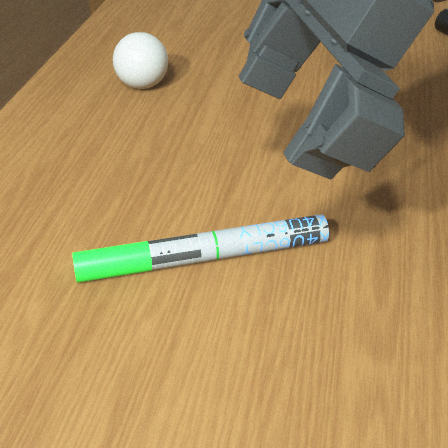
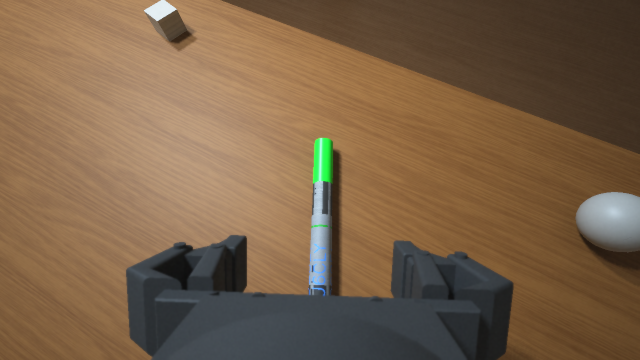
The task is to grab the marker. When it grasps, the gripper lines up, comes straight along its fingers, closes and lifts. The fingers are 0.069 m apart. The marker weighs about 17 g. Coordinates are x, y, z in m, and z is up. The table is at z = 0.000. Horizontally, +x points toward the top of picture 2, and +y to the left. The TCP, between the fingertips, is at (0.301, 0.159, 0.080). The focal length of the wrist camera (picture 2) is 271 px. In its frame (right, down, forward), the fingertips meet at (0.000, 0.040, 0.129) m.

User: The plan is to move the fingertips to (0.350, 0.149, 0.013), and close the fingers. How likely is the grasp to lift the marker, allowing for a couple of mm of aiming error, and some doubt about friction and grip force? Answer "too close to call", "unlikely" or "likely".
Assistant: likely
